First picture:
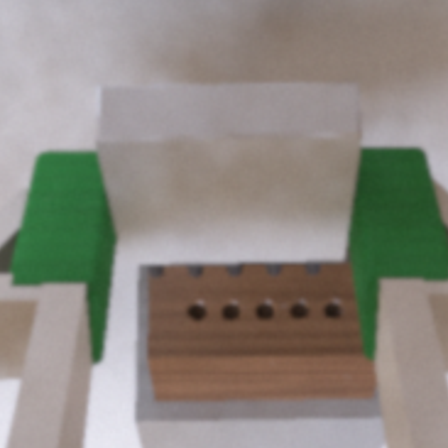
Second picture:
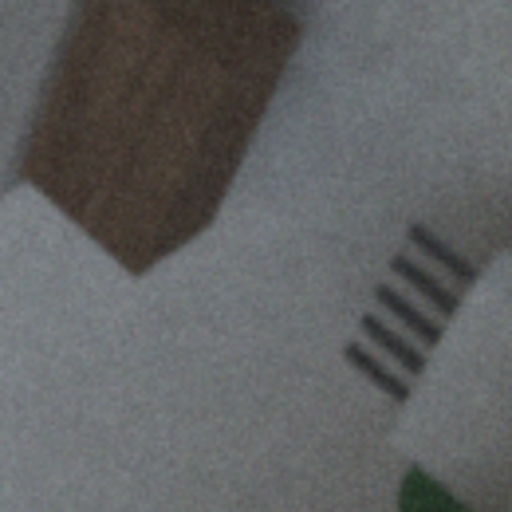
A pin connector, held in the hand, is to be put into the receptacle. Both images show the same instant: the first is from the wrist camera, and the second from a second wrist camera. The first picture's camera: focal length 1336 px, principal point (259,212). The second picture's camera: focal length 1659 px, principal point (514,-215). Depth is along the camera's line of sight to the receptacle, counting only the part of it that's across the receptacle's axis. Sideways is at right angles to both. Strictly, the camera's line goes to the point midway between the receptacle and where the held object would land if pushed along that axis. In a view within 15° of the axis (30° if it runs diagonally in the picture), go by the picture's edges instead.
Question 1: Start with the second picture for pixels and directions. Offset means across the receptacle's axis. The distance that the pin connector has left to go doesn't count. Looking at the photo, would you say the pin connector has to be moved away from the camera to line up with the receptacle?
Yes
